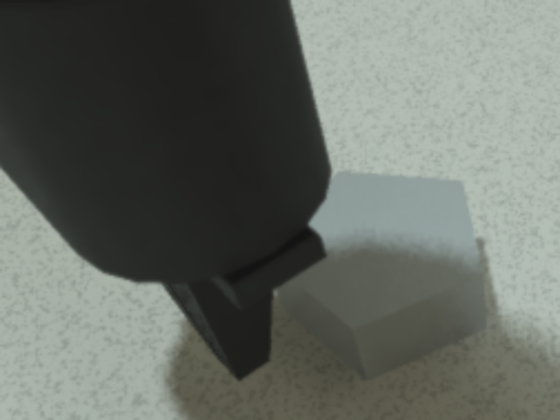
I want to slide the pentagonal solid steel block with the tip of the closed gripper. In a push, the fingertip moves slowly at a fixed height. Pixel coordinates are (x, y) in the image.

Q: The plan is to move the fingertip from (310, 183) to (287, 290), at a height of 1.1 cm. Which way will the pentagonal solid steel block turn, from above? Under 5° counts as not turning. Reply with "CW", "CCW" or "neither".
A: CCW
